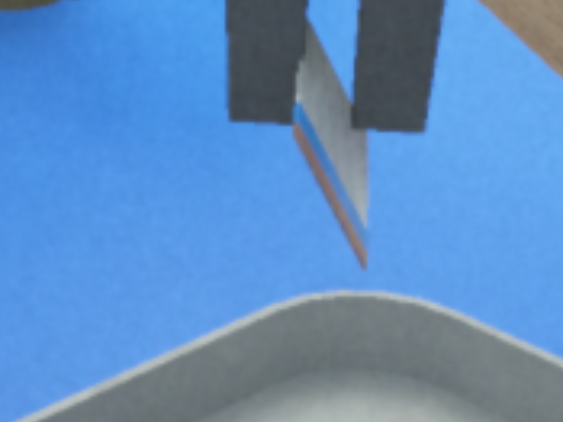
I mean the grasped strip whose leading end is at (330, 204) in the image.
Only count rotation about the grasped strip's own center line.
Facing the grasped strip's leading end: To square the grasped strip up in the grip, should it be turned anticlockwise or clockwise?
Clockwise
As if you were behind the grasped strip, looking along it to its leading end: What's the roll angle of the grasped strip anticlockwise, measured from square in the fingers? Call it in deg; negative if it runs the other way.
-28
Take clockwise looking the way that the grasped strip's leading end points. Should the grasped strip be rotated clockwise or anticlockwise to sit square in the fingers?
Anticlockwise
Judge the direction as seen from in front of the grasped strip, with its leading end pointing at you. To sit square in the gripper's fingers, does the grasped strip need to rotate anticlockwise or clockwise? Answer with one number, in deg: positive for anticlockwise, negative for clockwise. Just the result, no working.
-28
